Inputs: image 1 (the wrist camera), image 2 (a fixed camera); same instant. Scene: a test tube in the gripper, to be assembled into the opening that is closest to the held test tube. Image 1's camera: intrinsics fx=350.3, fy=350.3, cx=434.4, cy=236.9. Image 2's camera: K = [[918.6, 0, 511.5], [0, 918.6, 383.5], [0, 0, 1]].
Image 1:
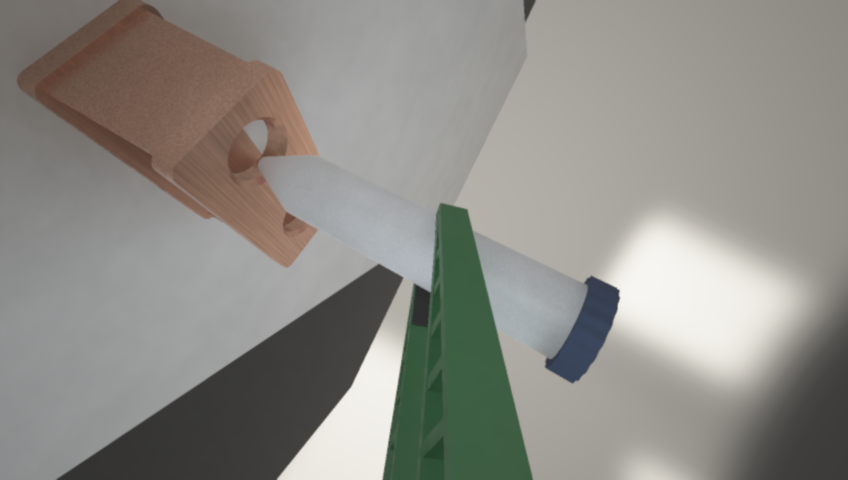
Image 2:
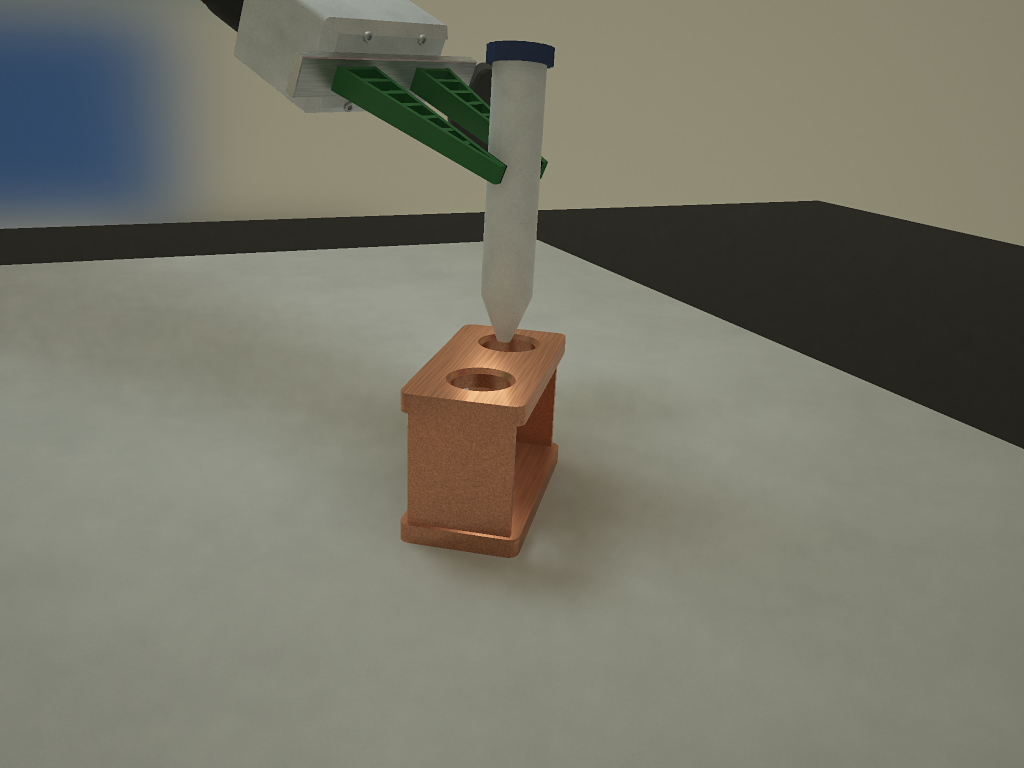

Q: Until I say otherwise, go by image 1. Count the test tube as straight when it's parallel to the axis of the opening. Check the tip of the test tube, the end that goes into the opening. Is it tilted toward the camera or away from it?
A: Away from it
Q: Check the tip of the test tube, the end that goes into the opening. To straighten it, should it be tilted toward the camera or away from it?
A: Toward the camera
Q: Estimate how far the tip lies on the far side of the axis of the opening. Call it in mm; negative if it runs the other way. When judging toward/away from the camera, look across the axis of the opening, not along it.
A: 3
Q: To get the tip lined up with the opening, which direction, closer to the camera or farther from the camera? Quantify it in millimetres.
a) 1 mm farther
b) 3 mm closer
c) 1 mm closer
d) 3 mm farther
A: b
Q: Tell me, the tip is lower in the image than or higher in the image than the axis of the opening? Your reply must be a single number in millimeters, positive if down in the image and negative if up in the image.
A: 3
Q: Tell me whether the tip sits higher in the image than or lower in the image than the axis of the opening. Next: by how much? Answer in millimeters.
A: Lower, 3 mm
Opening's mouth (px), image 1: (260, 153)
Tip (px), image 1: (264, 164)
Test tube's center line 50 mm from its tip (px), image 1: (373, 220)
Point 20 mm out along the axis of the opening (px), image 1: (304, 178)
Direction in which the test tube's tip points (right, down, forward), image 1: [-0.86, -0.43, 0.28]
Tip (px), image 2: (503, 341)
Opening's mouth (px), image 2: (509, 342)
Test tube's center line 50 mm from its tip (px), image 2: (510, 226)
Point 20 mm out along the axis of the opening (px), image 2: (510, 298)
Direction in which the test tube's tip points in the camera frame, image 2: [-0.06, 0.98, 0.20]
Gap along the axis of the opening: 1 mm
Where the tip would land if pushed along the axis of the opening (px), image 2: (503, 344)
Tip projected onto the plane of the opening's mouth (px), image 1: (261, 162)
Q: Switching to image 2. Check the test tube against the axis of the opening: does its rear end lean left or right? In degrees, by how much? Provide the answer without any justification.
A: Right, 1°
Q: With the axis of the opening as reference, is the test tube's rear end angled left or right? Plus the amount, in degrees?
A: Right, 1°
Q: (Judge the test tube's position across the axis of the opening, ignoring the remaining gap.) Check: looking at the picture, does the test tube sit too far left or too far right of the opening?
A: Too far left
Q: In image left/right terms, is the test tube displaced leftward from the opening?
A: Yes
